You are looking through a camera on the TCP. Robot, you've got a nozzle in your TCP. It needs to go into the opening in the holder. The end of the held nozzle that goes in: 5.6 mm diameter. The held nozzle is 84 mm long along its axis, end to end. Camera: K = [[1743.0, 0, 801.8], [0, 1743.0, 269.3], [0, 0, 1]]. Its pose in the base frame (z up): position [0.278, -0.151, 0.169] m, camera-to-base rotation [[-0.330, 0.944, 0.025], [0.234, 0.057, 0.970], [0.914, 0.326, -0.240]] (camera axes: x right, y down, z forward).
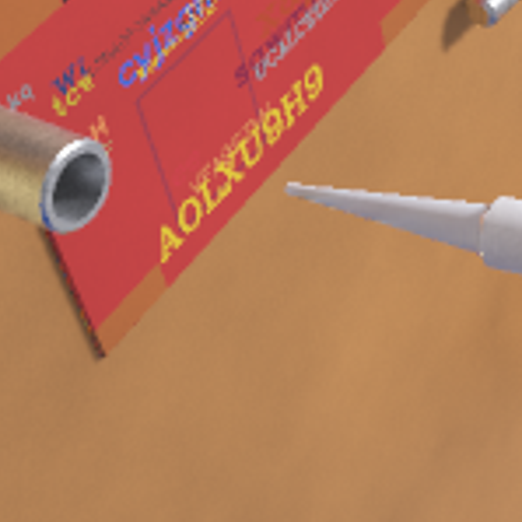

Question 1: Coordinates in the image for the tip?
(288, 188)

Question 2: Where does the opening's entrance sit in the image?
(79, 187)

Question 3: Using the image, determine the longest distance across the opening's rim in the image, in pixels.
74 px

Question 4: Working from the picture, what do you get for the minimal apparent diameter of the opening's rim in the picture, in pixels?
46 px

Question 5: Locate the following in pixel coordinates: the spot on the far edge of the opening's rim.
(100, 195)

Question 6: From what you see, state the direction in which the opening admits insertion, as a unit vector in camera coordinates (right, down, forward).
[-0.91, -0.33, 0.24]

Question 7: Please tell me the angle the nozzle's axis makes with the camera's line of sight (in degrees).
56.3°

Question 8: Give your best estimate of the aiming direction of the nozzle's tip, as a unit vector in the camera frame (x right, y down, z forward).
[-0.94, -0.19, 0.29]

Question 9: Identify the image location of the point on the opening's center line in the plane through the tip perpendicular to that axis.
(141, 212)

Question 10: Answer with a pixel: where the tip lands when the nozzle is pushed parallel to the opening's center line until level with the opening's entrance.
(231, 167)

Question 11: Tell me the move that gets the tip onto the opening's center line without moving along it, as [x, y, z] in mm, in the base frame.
[5.2, -24.8, 0.0]

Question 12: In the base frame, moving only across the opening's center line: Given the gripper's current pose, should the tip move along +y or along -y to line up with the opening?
-y

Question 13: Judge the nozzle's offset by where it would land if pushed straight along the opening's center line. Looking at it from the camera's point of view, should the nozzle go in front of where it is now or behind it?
front

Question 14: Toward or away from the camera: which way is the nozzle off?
Away from the camera

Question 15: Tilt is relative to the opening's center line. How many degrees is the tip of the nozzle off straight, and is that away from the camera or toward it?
4.0°, away from the camera

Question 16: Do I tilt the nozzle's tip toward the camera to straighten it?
Yes.

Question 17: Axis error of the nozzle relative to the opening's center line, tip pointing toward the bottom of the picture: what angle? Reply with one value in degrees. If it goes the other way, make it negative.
7.5

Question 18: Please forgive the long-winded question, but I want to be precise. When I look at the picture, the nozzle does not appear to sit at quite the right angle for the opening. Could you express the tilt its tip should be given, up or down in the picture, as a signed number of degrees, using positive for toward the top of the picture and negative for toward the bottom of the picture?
+7.5°

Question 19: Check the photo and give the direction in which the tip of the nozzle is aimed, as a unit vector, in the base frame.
[0.14, 0.05, -0.99]

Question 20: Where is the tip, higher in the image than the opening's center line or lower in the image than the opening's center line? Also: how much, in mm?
Higher, 7.8 mm

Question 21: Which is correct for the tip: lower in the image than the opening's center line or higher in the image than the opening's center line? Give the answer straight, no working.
Higher

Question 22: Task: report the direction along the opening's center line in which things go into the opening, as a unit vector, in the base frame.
[0.00, 0.00, -1.00]

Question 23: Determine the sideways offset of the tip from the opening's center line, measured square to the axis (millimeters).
25.3 mm
